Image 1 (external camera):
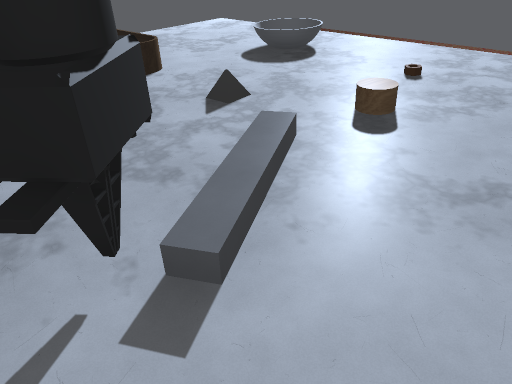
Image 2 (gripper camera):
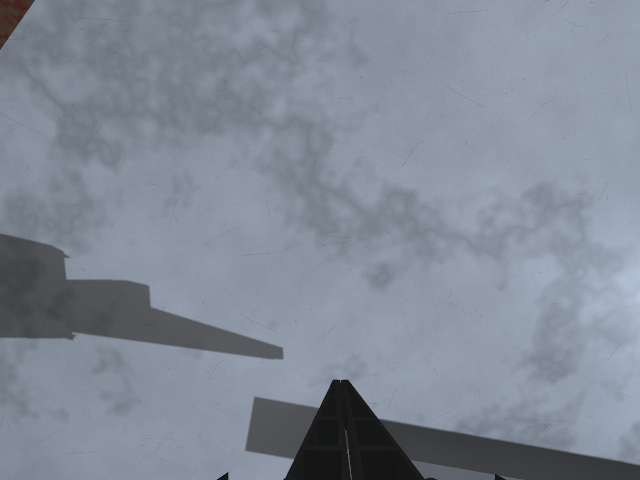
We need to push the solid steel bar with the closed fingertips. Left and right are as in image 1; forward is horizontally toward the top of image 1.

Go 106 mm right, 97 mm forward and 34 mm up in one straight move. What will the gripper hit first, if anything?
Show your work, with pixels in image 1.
Path of the gripper's tip: (111, 252) to (295, 118)
Height above the table: 16 mm to 49 mm
Nothing is in the way.
Answer: Nothing
